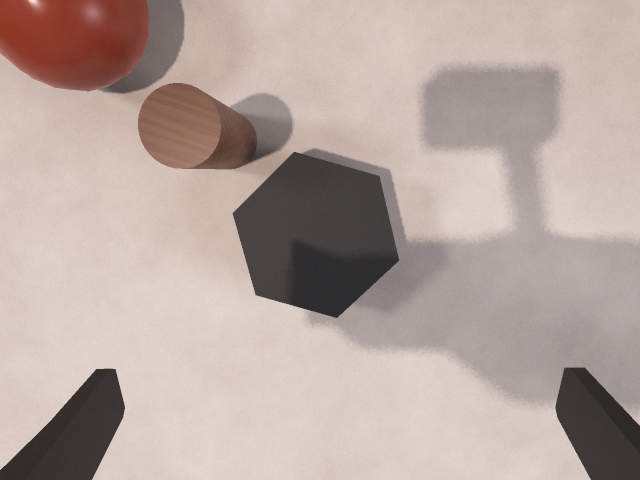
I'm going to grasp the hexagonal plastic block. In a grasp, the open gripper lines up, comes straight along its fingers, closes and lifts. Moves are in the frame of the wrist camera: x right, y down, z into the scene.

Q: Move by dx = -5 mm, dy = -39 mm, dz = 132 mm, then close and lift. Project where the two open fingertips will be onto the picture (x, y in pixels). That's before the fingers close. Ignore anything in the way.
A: [225, 224] and [411, 222]

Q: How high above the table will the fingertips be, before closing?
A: 10 mm

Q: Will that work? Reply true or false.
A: true
